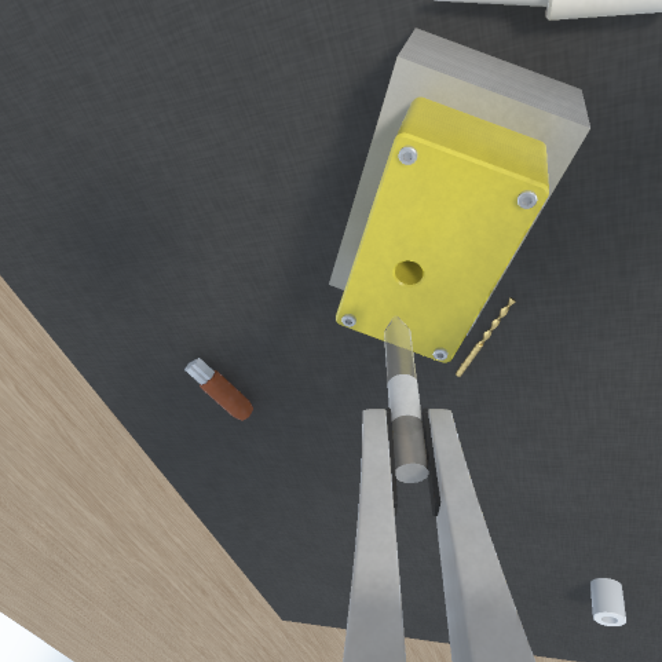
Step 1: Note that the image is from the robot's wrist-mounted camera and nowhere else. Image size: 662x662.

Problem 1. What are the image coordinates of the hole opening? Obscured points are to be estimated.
[408, 274]

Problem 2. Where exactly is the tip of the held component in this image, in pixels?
[395, 318]

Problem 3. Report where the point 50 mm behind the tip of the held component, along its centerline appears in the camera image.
[408, 445]

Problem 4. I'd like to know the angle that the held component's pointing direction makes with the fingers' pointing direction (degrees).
0 degrees

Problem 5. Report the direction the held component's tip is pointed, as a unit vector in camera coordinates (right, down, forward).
[0.00, -0.67, 0.74]

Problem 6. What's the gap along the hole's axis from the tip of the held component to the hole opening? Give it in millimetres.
26 mm

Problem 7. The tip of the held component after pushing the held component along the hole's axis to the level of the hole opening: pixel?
[408, 272]

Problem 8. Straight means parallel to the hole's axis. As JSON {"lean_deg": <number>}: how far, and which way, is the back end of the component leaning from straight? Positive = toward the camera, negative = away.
{"lean_deg": 2}

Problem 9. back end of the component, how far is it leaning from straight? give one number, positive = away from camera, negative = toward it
-2°

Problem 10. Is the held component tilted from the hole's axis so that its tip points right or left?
left

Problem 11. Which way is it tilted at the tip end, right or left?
left
